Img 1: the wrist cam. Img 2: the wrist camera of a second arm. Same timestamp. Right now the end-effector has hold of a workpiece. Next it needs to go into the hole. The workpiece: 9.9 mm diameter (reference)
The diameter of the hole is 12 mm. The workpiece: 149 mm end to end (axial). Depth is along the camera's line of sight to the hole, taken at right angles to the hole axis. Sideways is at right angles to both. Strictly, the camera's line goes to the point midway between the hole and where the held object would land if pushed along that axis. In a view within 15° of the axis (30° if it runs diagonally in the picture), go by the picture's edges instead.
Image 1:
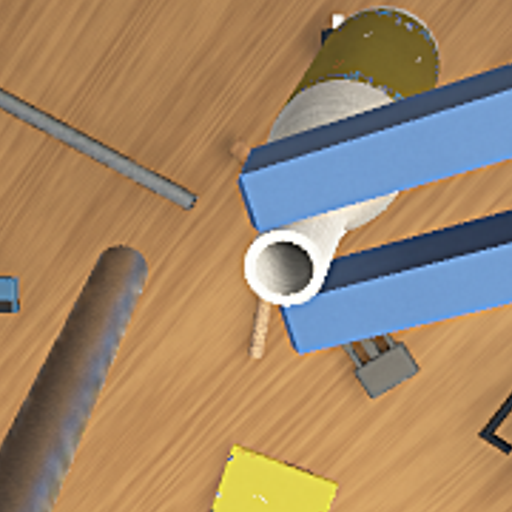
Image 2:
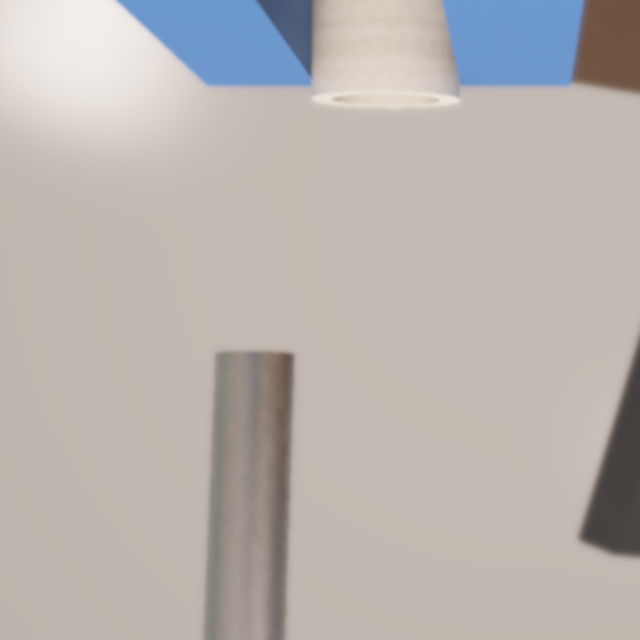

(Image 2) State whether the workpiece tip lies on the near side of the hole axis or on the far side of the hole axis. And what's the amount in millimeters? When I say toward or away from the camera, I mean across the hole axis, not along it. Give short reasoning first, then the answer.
Image 2: tip at [255, 353], hole at [386, 99]
Image 1: tip at [121, 270], hole at [284, 268]
Let g be the gap along the axis, d the offset away from image 2's camera, and s the offset to the right in image 2
s ≈ -15.1 mm
In image 2 it looks 31.7 mm out along the axis: 0.99 g + 0.11 d + 0.01 s = 31.7
In image 1 it looks -27.1 mm across the axis (right is positive): -0.85 d + 0.52 s = -27.1
Solving: g = 29.7 mm, d = 22.6 mm
Answer: 22.6 mm to the far side

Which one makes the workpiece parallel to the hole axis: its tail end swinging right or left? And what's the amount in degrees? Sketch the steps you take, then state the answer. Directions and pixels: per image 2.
Tip at [255, 353]
30 mm back along its center line: [245, 602]
If it were straight, that would be at [253, 595]
The difference has a component of 6.1 px left
At about 8.32 px/mm, that's 6.1 / 8.32 = 0.7 mm
Its tail end leans asin(0.7 / 30) = 1° that way, so its tip points right
Answer: 1° right

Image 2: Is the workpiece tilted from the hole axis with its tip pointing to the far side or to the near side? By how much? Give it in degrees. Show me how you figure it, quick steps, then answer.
If it were straight, the workpiece would be seen about 94° from end-on
It's seen about 86° from end-on
Its tail end leans 94 - 86 = 8° to the near side, so its tip points to the far side
Answer: 8° to the far side
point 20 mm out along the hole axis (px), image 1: [264, 312]
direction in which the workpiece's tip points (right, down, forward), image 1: [0.23, -0.52, 0.82]
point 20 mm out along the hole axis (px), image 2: [385, 280]
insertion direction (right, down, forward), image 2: [0.00, -1.00, 0.03]
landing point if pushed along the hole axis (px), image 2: [256, 117]
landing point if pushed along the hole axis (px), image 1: [165, 211]
